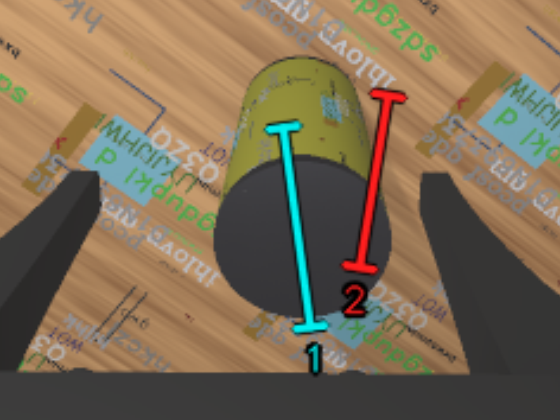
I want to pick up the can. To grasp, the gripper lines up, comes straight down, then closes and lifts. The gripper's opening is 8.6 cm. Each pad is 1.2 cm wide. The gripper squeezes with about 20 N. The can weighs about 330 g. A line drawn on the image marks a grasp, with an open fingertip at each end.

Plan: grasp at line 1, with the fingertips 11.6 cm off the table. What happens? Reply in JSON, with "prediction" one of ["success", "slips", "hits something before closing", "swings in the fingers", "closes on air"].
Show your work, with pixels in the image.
Open fingertips: (283, 127) and (310, 327)
Way in: clear.
The fingers overlap it by 0.6 cm from their tips.
Width at the pads: 6.5 cm
Once gripped, the pads press on it head-on.
Weight: about 330 g
Center of mass: (301, 163), 0.2 cm horizontally from the middle of where it's gripped
The pads can hold that.
Answer: {"prediction": "success"}
